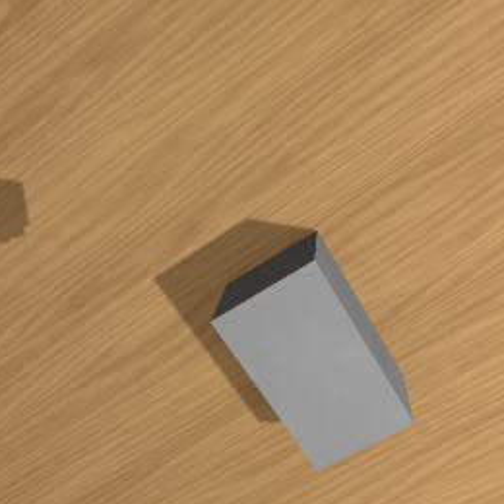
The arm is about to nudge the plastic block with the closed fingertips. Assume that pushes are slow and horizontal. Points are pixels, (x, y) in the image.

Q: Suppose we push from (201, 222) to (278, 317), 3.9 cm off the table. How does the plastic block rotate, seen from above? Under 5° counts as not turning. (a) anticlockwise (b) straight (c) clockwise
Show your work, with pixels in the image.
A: In the image, it goes mostly down.
The center of mass is at (317, 351). Projected to the push's height, it's at (316, 367).
The push's line passes through the center of mass.
Pushing down, through the center of mass, slides it with almost no turn.
Answer: b
